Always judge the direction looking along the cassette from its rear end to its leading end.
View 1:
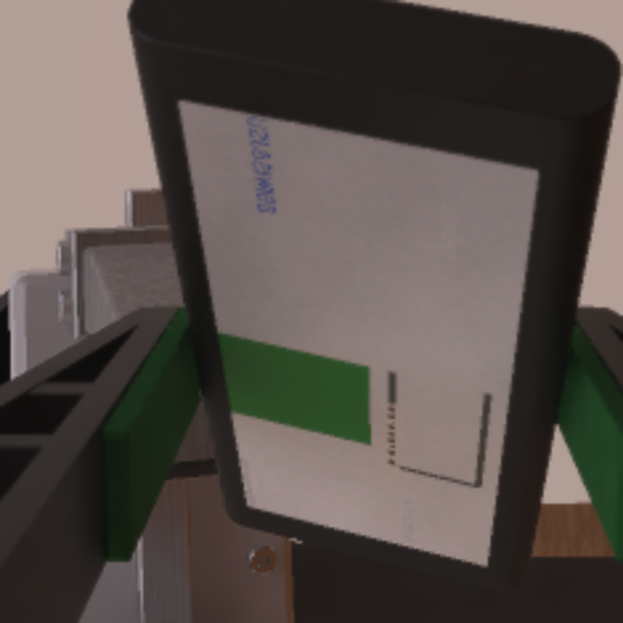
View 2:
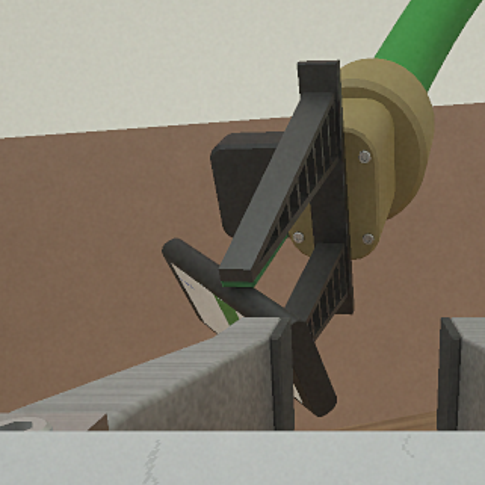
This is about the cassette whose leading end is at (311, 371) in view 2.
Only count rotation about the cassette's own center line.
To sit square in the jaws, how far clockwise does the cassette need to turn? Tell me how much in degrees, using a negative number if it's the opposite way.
-15
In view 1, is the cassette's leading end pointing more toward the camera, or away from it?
Away
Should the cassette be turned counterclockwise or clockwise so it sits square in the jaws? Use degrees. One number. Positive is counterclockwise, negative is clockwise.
15
